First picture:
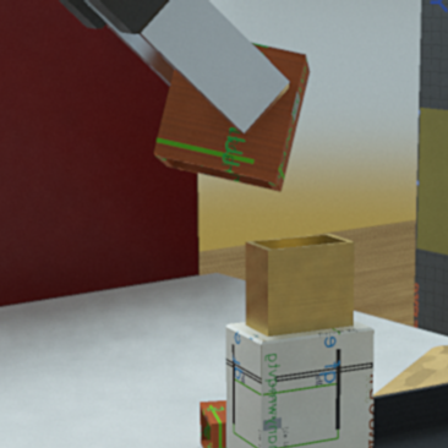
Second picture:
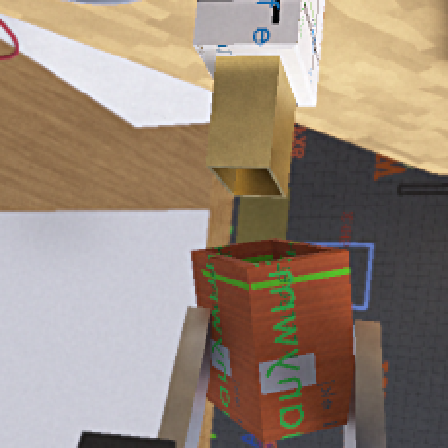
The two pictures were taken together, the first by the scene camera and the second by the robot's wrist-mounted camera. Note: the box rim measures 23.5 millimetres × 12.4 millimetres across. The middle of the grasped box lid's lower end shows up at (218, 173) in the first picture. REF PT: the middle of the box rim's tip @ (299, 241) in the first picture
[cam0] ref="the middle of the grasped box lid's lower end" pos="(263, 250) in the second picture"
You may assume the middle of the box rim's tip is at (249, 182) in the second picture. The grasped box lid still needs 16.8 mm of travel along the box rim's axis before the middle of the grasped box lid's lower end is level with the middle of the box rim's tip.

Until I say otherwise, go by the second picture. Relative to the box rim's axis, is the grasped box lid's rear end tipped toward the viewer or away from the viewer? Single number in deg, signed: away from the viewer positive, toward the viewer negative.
+17
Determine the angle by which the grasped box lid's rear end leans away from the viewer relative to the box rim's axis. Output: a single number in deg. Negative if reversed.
+17
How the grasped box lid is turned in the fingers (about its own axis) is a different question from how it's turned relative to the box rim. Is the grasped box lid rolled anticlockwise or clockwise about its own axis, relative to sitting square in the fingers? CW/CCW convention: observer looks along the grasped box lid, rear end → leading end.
Clockwise
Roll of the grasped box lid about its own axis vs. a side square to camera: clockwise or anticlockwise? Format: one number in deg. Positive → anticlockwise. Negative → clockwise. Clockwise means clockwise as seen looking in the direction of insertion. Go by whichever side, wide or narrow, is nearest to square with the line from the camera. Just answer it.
-23
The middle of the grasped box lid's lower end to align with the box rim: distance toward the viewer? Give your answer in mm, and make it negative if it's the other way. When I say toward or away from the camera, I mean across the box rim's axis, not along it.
-19
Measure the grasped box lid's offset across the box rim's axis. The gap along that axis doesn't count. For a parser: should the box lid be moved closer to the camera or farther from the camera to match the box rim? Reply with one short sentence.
It should be moved farther from the camera.
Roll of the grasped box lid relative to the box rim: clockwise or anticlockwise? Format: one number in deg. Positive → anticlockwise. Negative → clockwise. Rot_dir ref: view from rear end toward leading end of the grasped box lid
-33
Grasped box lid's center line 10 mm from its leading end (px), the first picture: (228, 133)
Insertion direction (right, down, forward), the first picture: [0.01, 0.97, 0.23]
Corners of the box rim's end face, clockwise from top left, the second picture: (206, 165), (269, 166), (287, 197), (232, 195)
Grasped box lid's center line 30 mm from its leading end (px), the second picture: (276, 406)
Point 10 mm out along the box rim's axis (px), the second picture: (244, 231)
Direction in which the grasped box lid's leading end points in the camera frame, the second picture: [-0.11, -0.95, -0.29]
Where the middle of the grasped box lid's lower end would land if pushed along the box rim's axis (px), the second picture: (271, 157)
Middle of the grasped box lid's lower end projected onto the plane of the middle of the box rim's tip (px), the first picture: (219, 242)
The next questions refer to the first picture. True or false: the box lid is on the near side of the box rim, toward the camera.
True
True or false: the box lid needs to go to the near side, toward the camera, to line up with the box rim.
False
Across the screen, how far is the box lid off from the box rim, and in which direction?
19 mm to the left
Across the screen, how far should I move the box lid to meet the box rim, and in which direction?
19 mm to the right
